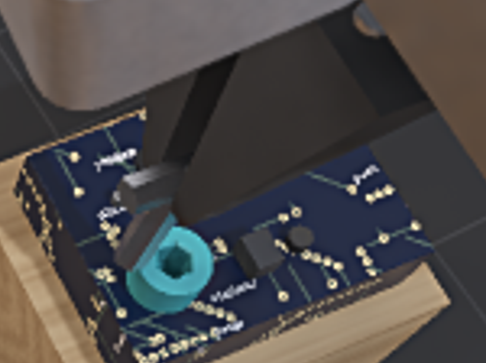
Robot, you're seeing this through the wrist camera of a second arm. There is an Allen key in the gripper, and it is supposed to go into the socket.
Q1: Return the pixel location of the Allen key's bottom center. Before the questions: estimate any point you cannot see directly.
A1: (130, 257)

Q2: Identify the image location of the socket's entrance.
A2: (175, 260)

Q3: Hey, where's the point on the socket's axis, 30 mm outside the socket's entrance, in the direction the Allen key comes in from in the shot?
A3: (221, 191)

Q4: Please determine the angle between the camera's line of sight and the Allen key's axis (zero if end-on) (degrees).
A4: 31

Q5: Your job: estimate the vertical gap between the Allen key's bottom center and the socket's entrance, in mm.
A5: 0.3

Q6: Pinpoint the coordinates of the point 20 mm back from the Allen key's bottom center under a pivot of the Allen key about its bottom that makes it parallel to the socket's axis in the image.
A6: (156, 213)

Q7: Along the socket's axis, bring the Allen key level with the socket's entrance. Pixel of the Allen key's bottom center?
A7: (129, 258)

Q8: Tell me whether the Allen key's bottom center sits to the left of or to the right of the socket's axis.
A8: left
